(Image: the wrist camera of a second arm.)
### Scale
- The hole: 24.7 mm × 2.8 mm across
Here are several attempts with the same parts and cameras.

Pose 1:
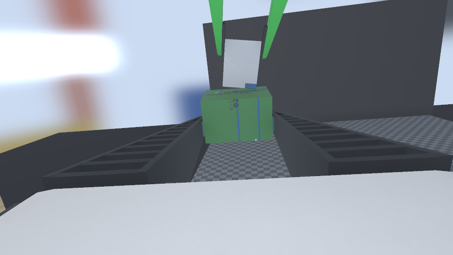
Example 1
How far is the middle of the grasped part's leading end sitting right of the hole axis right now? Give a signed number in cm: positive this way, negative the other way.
-0.08
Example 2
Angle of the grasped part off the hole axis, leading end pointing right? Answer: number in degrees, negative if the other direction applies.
-8
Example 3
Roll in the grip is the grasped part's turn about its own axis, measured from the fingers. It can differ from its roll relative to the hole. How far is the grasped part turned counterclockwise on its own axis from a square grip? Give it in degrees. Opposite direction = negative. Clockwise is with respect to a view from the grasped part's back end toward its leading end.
0
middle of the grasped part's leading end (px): [239, 87]
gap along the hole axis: 0.34 cm

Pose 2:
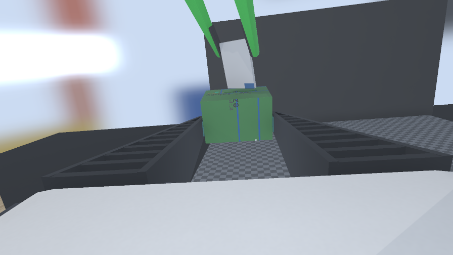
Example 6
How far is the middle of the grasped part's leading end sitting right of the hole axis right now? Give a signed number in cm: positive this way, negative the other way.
+0.07
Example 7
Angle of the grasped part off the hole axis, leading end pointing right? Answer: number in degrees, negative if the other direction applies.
+6
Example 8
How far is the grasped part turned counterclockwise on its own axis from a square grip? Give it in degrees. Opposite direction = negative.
0
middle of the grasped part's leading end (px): [241, 88]
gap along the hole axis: 0.34 cm

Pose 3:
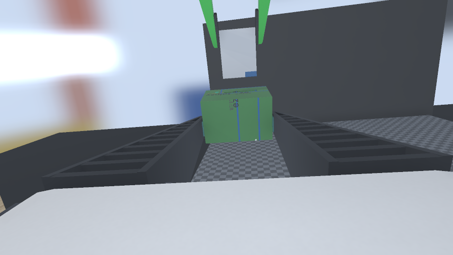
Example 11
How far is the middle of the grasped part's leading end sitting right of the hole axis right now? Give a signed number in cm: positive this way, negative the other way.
0.00
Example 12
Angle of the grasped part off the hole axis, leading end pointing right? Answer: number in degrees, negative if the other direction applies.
0
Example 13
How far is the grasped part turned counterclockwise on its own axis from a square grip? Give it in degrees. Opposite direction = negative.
0
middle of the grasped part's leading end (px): [239, 77]
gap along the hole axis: 1.03 cm

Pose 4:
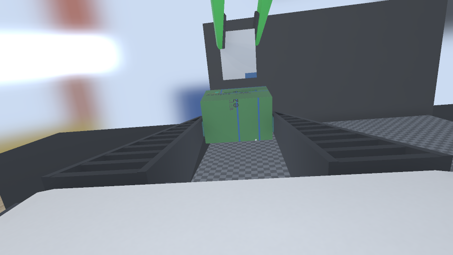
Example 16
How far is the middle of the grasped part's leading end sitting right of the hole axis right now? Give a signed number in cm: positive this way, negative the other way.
0.00
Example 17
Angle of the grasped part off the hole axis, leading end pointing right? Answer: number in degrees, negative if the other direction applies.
+1
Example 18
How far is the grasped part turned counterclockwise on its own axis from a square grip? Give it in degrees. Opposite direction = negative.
-21
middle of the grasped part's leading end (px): [239, 78]
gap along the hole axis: 0.93 cm

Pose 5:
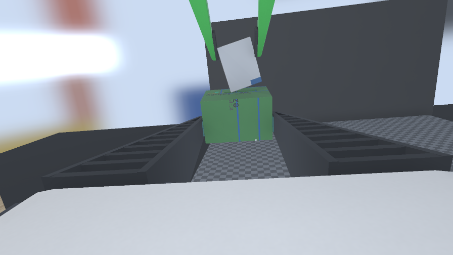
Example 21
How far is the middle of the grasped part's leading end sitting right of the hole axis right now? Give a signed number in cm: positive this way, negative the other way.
+0.43
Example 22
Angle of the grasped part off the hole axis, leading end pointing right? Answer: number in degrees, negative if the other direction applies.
+13
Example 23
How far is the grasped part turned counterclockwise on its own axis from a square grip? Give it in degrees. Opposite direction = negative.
+12
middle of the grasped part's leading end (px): [246, 86]
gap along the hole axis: 0.28 cm

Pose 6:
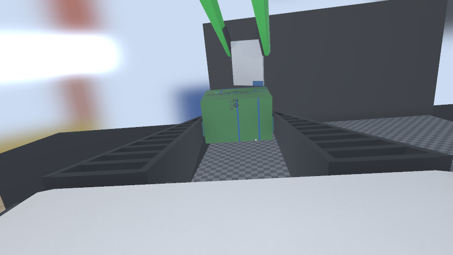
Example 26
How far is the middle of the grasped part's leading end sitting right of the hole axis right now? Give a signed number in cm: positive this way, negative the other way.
+0.60
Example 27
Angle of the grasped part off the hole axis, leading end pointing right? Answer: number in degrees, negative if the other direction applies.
0
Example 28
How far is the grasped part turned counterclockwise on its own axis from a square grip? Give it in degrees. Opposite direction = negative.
+6
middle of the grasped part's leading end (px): [248, 85]
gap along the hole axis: 0.25 cm

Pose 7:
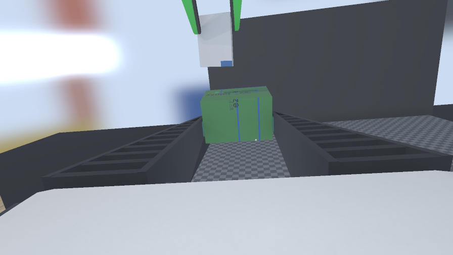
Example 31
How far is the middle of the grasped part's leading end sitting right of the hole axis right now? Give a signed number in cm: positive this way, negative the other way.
-1.56
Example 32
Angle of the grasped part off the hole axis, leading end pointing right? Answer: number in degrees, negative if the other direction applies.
-2
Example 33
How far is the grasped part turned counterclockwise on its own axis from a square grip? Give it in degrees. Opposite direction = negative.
-21
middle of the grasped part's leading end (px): [216, 66]
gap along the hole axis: 1.99 cm

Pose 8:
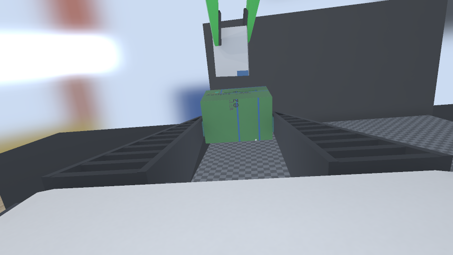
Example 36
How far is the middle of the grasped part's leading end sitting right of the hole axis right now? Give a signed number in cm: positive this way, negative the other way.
-0.53
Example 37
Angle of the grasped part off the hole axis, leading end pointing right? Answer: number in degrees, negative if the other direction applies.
0
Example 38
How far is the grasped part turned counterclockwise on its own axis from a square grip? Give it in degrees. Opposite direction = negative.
-29
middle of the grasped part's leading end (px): [232, 76]
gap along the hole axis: 1.16 cm
